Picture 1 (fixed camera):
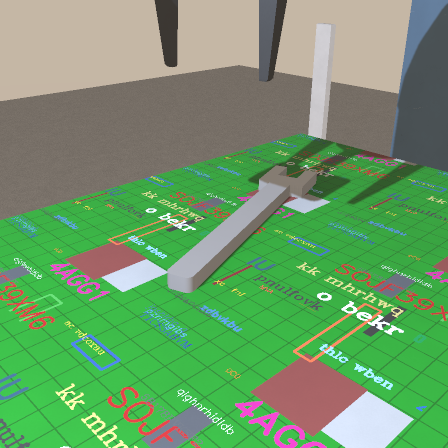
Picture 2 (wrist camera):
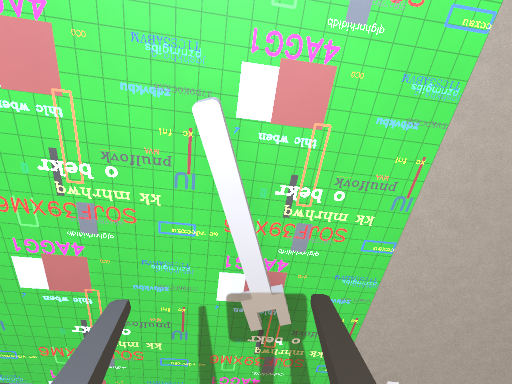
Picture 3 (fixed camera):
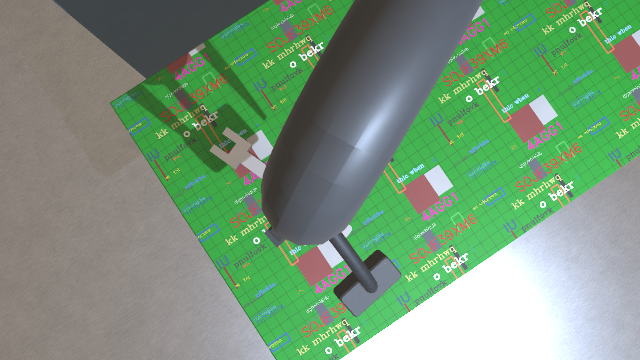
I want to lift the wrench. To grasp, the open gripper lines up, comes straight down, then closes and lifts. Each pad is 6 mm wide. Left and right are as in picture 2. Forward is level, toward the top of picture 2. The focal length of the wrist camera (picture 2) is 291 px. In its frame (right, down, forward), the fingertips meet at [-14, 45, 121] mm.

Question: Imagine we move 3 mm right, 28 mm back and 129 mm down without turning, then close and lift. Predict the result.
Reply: It swings in the fingers, since they grip too far from its center of mass.
